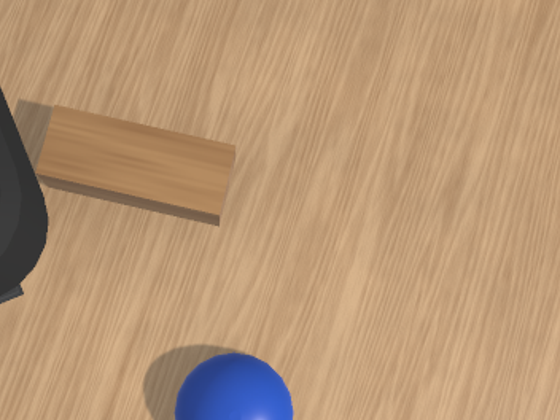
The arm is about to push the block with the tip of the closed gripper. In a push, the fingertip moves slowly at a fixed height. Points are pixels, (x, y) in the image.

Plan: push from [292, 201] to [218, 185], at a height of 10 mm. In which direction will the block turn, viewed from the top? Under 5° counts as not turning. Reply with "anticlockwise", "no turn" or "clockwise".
no turn
